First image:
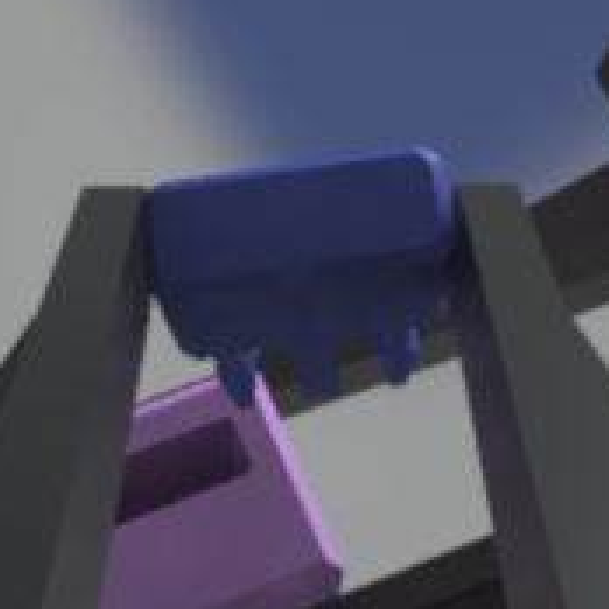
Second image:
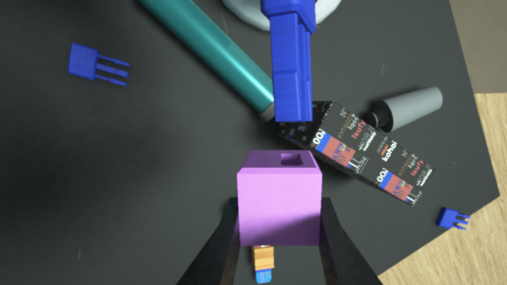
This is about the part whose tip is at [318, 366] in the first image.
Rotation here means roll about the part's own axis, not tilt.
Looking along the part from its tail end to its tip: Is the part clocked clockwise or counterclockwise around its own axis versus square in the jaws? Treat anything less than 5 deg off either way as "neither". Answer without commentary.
Counterclockwise
